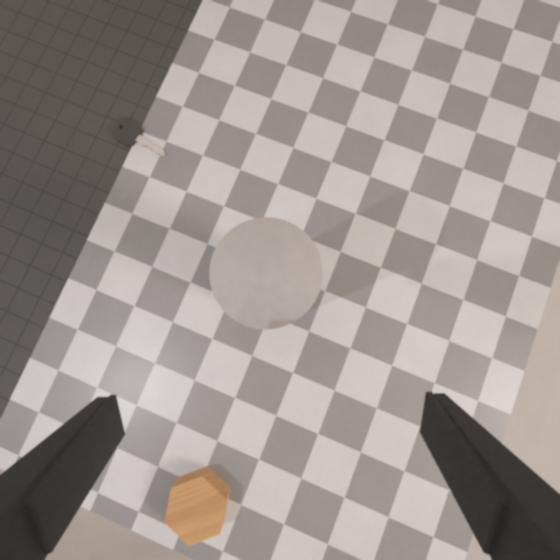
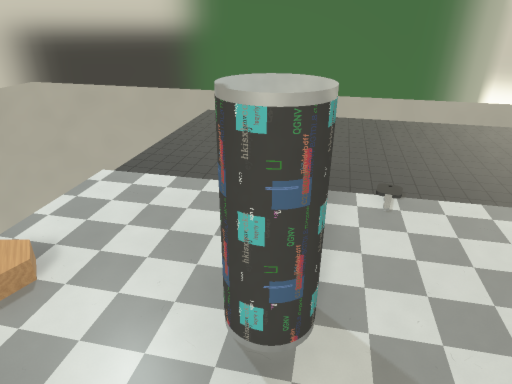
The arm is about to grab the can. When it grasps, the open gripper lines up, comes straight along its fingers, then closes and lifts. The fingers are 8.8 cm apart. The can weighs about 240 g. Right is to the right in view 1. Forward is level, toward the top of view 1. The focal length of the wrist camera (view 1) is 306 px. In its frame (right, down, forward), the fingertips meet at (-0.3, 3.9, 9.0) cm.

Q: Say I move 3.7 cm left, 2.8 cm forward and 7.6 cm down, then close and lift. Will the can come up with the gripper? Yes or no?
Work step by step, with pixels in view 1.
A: Open fingertips: (131, 317) and (289, 315)
Their height above the table: 10.6 cm
Way in: a finger hits the can at (290, 323).
Answer: No

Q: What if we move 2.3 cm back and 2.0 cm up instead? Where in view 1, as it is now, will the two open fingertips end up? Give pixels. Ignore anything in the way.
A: (67, 551) and (468, 551)

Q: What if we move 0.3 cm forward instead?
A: (122, 404) and (421, 402)

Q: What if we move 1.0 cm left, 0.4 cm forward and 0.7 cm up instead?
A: (73, 406) and (395, 404)

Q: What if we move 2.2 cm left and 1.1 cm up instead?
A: (14, 427) and (352, 424)

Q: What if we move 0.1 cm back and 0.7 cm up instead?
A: (107, 427) and (434, 425)
